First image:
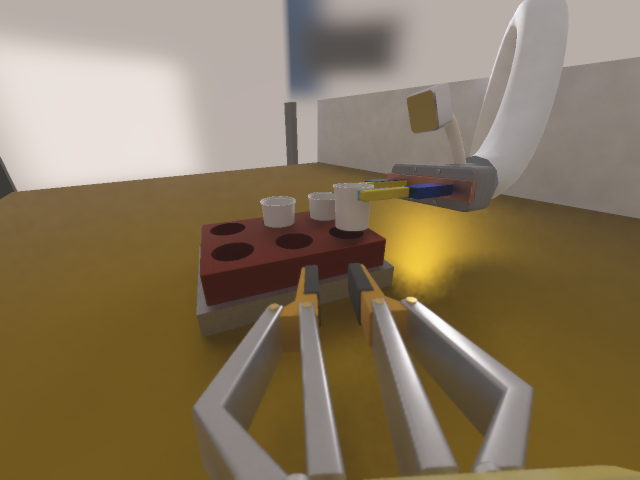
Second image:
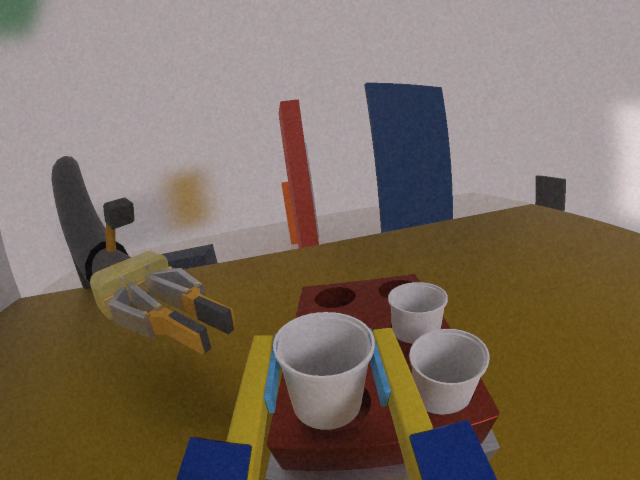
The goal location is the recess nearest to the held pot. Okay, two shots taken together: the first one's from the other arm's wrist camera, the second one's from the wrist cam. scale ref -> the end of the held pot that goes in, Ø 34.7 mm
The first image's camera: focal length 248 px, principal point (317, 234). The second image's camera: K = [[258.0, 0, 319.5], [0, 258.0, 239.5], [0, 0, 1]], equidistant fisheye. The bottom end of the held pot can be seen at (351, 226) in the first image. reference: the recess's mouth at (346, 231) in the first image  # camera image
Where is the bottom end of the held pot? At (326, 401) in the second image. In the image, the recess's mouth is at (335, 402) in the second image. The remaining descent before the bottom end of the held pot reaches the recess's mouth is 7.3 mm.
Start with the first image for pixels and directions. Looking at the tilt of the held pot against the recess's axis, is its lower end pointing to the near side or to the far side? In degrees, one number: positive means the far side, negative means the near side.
-5.2

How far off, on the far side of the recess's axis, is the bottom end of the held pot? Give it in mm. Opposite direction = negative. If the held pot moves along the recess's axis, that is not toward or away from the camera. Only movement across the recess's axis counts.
-1.0

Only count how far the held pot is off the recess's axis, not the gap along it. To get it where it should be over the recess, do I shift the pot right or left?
left
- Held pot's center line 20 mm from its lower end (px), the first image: (352, 208)
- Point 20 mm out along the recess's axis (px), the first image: (347, 214)
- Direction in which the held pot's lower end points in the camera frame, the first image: [0.01, 0.95, 0.31]
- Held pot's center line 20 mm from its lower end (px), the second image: (325, 377)
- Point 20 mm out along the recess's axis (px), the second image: (331, 379)
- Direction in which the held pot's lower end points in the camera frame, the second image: [0.04, 0.95, 0.32]
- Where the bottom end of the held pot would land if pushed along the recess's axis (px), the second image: (328, 409)
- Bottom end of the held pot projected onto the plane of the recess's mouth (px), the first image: (351, 232)

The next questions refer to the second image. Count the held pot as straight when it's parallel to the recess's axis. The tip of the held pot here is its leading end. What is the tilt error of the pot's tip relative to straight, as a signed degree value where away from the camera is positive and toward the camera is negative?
+2.3°

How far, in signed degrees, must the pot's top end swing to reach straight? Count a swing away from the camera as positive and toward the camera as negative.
+2.3°

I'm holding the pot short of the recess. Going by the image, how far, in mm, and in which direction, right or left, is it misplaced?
4.4 mm, left

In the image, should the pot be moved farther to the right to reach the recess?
Yes
